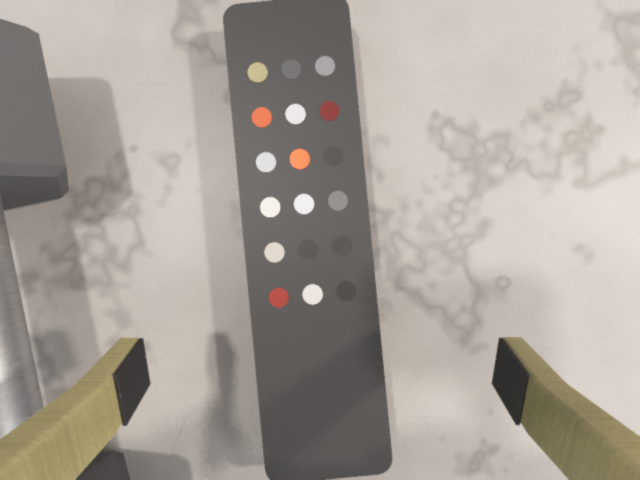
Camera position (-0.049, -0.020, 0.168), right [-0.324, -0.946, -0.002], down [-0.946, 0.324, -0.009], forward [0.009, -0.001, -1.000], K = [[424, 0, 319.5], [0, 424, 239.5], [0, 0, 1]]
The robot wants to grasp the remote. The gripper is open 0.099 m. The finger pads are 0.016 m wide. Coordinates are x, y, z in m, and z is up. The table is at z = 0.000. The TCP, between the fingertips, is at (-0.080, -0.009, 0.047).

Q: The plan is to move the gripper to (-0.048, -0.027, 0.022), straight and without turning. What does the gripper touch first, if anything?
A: Nothing

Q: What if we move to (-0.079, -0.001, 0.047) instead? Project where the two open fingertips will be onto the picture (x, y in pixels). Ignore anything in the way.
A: (120, 366) and (467, 366)

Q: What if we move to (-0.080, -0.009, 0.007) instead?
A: (190, 331) and (451, 331)
